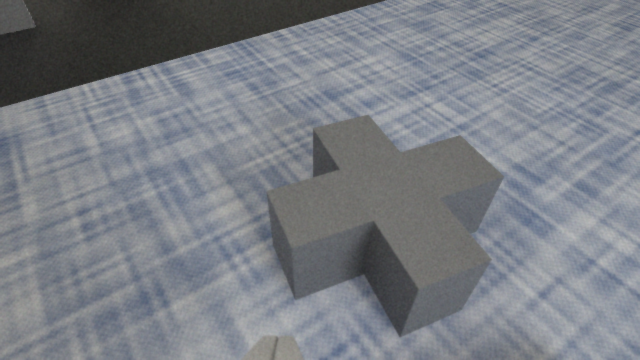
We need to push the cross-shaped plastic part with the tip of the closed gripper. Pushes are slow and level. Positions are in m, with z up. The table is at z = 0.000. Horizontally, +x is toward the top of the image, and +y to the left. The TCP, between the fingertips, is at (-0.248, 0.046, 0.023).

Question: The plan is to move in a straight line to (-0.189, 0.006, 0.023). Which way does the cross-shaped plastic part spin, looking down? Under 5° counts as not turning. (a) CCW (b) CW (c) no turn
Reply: c
